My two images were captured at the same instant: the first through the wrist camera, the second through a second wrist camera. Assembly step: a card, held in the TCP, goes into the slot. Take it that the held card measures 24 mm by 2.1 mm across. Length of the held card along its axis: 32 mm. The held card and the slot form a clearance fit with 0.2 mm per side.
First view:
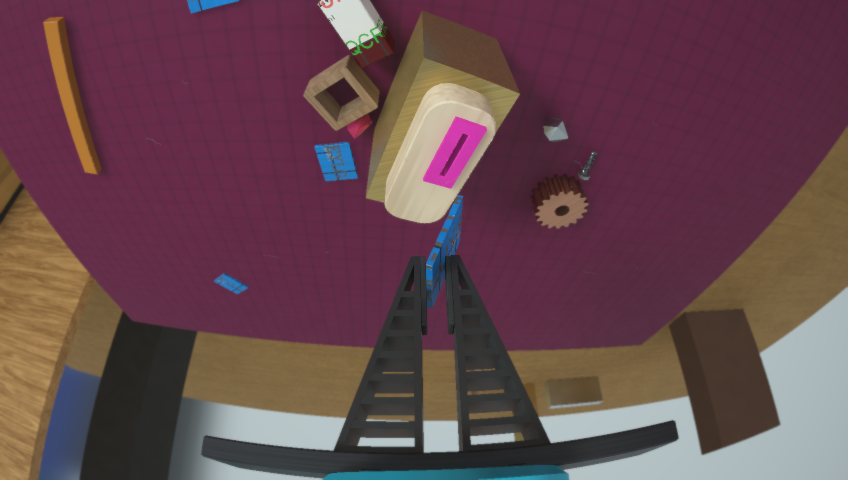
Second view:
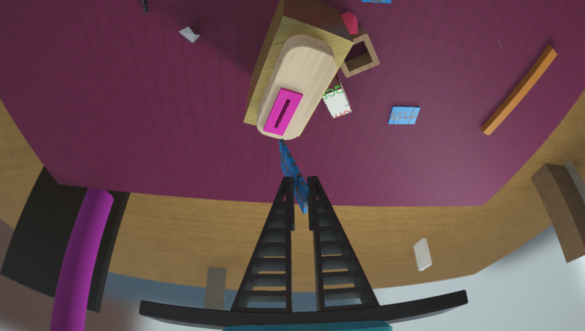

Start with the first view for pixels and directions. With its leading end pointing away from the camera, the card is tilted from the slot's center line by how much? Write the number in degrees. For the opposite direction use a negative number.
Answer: +5
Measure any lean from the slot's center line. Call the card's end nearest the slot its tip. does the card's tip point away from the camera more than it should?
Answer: yes
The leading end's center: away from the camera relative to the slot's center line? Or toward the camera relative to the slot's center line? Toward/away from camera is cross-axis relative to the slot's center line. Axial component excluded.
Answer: Away
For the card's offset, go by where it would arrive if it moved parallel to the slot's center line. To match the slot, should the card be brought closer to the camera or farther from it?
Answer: Closer
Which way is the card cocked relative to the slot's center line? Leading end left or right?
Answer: Right
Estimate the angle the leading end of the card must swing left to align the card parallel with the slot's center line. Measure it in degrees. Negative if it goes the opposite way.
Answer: +21
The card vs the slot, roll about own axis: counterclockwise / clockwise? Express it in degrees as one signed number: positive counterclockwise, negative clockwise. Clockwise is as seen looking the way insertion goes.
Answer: +23
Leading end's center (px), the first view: x=458, y=219
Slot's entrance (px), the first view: x=453, y=156
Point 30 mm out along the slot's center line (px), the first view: x=459, y=208
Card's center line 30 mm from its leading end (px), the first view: x=431, y=283
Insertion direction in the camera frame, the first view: [-0.02, -0.78, 0.62]
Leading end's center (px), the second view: x=281, y=153
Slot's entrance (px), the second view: x=281, y=114
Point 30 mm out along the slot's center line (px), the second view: x=281, y=150
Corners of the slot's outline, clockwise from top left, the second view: x=286, y=99, x=290, y=100, x=277, y=128, x=273, y=127
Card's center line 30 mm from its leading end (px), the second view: x=304, y=199
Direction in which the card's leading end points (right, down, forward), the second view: [-0.38, -0.74, 0.55]
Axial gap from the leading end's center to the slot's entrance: 34.0 mm
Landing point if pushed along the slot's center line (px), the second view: x=282, y=112
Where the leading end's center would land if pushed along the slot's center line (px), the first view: x=452, y=159
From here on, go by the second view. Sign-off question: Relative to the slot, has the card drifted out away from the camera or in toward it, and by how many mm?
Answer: In toward the camera, 1.5 mm
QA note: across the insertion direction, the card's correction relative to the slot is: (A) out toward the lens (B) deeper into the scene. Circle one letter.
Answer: B
